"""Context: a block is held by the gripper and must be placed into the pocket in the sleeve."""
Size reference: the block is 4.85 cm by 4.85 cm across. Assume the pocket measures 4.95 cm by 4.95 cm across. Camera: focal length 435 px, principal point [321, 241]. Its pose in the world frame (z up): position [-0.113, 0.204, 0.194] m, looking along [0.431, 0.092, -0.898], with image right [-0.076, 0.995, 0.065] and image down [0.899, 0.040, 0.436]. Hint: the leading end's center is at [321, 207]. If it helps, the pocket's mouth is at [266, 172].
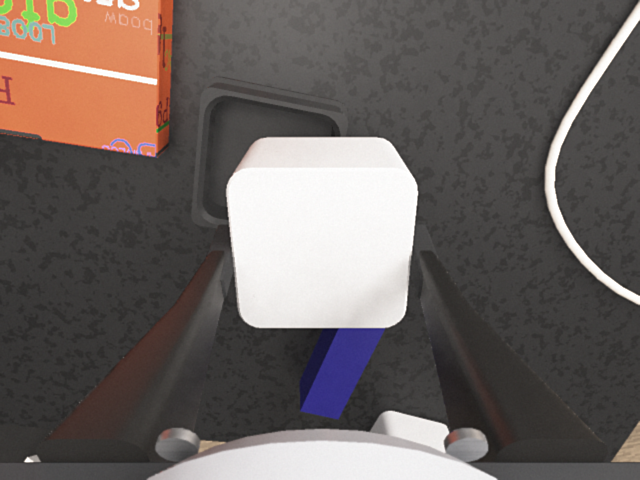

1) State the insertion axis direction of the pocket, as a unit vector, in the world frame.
[0.00, 0.00, -1.00]
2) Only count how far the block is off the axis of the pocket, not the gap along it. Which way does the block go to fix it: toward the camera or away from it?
Toward the camera, 2.9 mm.
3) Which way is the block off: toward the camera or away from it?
Away from the camera, 2.9 mm.
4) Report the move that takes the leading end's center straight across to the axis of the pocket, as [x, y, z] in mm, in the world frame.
[-1.7, -20.5, 0.0]
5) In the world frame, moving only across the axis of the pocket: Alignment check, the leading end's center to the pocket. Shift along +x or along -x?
-x
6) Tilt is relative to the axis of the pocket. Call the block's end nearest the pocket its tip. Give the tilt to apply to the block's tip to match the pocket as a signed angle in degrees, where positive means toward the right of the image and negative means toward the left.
-4°
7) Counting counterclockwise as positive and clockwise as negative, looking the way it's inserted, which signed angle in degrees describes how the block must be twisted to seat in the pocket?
-11°
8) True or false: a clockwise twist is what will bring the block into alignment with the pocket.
True
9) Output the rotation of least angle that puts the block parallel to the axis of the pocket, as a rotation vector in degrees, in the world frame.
[-4, 0, 0]
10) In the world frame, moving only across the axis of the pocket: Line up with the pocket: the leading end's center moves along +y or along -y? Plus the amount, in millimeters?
-y, 20.5 mm
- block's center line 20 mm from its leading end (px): [321, 231]
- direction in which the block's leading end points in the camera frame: [0.00, -0.43, 0.90]
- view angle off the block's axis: 21°
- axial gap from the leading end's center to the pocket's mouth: 33.0 mm
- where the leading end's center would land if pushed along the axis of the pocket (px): [316, 178]
